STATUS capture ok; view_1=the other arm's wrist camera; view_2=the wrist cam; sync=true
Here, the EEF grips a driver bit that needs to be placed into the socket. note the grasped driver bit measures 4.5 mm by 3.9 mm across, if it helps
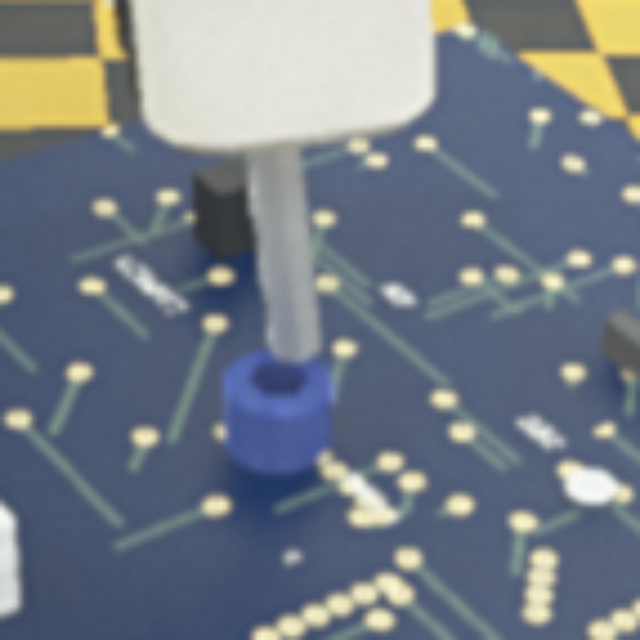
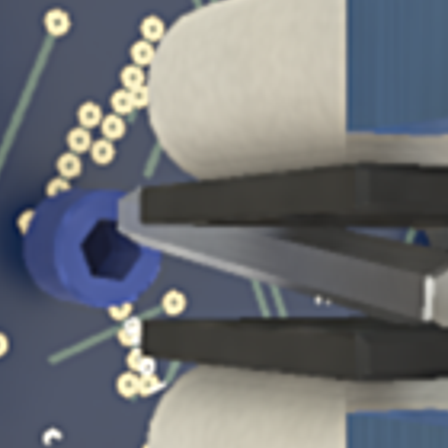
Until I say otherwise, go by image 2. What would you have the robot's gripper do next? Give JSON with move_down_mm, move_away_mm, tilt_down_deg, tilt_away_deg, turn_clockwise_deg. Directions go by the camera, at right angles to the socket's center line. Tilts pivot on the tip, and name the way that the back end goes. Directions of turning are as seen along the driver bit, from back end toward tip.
{"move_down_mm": 2.9, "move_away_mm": -1.7, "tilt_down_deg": -3, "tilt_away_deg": 7, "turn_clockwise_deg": -23}
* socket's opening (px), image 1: [278, 378]
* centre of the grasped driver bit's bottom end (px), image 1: [295, 348]
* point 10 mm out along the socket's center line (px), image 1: [281, 278]
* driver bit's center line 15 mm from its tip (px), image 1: [278, 203]
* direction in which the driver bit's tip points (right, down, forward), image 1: [0.01, 0.72, 0.69]
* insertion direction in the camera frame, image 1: [-0.09, 0.77, 0.63]
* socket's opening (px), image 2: [111, 249]
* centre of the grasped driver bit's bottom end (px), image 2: [141, 214]
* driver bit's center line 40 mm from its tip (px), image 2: [374, 276]
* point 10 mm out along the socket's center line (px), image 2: [171, 257]
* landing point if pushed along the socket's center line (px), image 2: [136, 214]
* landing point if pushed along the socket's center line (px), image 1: [295, 357]
